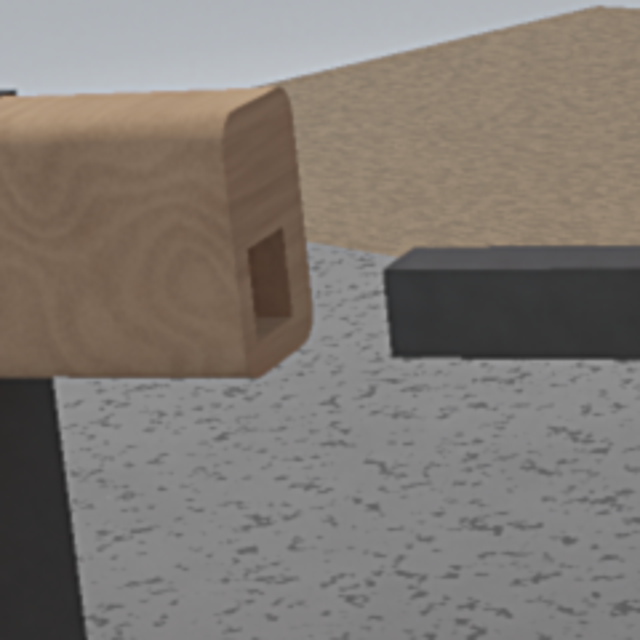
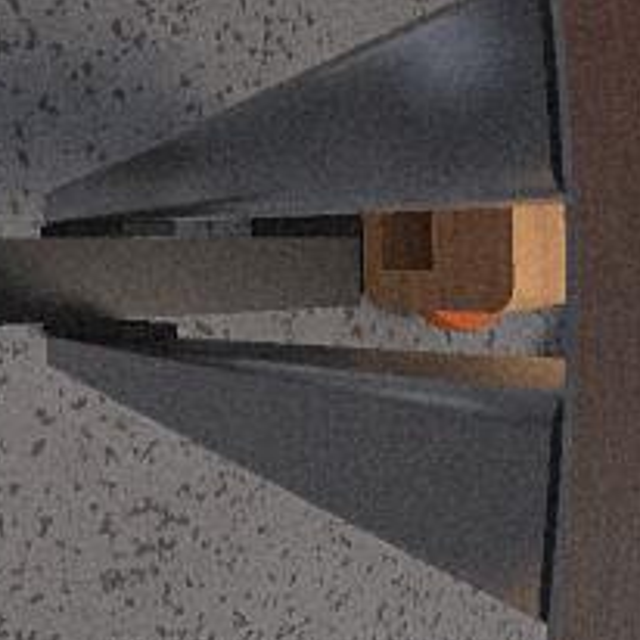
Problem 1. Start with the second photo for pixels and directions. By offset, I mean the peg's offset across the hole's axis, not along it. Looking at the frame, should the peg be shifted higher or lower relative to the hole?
Higher
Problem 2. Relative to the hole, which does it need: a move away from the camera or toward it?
toward
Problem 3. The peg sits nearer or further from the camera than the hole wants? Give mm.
Further, 5 mm.
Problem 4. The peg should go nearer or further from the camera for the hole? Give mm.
Nearer, 5 mm.
